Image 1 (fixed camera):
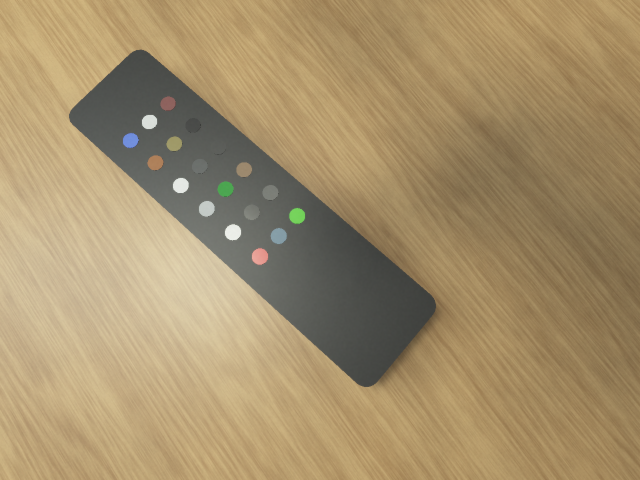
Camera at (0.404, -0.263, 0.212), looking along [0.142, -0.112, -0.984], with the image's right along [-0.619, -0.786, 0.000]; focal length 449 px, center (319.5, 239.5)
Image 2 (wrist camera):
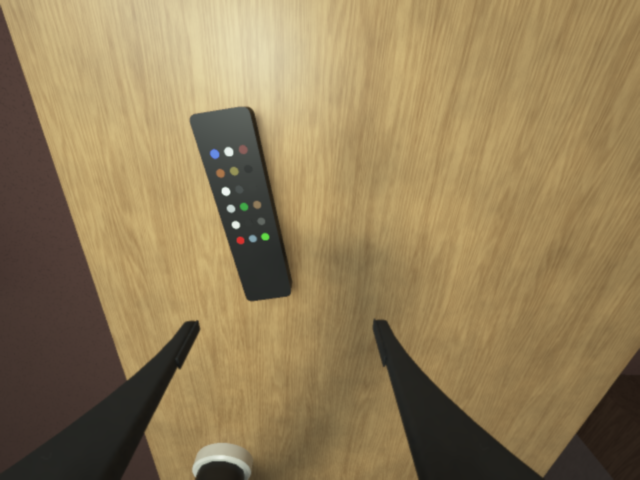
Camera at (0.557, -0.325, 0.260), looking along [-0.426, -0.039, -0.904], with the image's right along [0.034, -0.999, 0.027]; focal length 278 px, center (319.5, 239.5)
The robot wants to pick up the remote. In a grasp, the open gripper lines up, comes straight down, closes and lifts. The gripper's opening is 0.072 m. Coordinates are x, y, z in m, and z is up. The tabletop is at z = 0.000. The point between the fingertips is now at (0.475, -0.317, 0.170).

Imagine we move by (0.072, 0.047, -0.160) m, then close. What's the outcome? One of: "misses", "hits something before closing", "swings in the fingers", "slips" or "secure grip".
hits something before closing

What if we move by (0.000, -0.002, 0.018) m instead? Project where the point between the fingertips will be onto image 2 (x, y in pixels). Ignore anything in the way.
(290, 359)

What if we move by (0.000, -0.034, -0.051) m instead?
(352, 263)

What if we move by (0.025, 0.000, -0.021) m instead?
(290, 247)

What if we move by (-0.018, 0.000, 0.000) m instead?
(286, 355)

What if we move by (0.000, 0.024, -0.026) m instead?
(243, 286)

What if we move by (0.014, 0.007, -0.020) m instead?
(275, 269)
